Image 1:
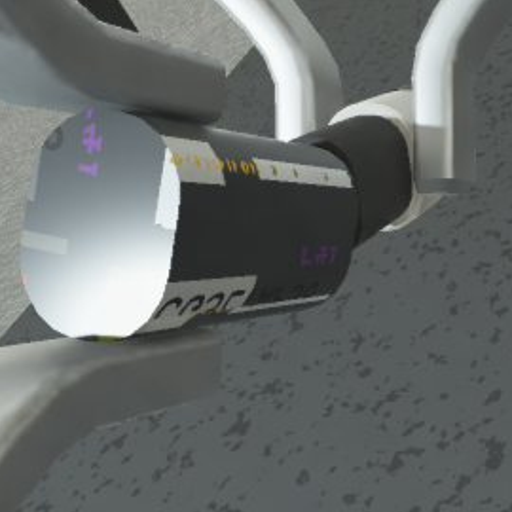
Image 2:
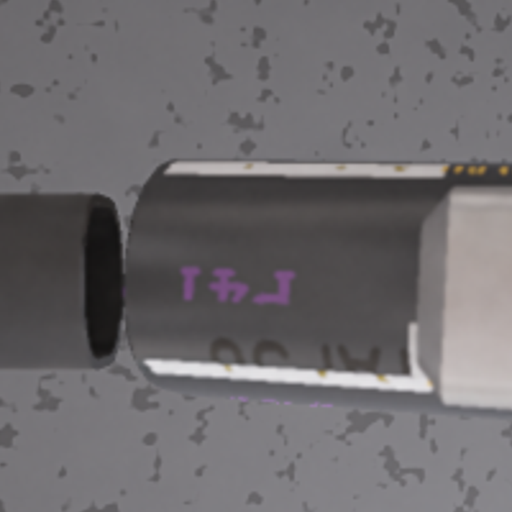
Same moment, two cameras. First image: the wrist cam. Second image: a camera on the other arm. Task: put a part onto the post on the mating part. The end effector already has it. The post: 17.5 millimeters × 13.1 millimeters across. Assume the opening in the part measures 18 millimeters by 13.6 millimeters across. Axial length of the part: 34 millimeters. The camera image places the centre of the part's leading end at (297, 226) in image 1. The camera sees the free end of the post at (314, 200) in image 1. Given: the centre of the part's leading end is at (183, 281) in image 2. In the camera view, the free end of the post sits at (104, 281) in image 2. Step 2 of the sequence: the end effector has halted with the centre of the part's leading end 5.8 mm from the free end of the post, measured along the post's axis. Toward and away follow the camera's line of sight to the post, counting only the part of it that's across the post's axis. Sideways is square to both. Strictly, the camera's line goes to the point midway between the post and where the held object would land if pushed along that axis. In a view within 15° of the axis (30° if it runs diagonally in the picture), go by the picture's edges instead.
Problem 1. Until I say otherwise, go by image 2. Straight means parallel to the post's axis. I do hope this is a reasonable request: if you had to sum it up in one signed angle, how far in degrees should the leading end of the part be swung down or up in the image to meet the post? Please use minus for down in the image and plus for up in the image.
-2°

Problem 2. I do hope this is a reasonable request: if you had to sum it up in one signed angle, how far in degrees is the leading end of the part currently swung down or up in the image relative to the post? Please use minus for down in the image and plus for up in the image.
+2°

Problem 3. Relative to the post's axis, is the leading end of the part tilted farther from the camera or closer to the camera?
farther

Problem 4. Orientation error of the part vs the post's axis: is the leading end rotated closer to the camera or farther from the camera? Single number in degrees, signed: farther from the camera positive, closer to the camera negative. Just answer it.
+17

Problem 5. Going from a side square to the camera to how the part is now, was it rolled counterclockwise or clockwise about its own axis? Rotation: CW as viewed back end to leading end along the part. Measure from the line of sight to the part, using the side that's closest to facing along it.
clockwise

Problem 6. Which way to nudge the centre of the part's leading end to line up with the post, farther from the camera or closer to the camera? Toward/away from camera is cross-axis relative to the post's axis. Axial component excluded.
closer

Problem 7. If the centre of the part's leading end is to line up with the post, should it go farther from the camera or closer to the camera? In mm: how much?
2.2 mm closer

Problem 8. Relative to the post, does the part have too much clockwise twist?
Yes.

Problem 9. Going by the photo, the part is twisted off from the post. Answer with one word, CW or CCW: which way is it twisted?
CW

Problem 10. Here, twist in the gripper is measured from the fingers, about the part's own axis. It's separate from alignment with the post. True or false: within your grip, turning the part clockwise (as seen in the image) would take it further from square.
True
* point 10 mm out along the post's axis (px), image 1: (278, 219)
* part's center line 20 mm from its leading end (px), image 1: (197, 226)
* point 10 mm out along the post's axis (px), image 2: (235, 281)
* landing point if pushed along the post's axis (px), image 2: (109, 281)
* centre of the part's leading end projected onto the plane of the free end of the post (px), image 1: (317, 215)

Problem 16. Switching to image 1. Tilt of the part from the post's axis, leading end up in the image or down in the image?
down
